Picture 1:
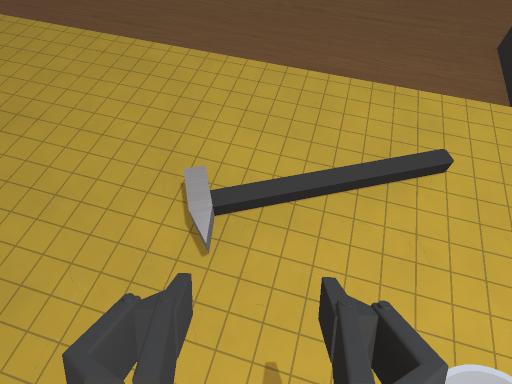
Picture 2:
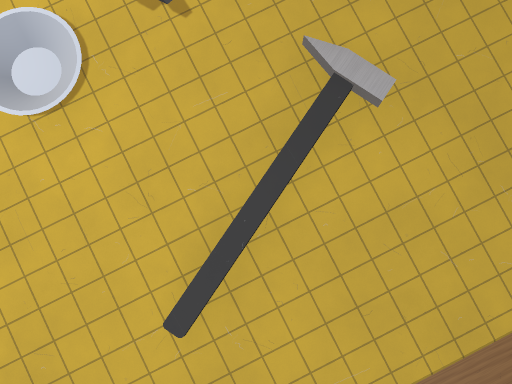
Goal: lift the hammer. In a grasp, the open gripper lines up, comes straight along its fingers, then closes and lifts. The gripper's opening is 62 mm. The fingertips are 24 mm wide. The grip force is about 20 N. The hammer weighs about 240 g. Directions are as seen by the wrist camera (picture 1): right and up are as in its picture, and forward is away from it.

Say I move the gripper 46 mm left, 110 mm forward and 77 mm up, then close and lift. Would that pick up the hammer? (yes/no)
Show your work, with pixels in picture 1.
Open fingertips: (162, 158) and (237, 160)
Their height above the table: 49 mm
Way in: clear.
Between the pads: nothing. They close 25 mm to the side of it.
Answer: no
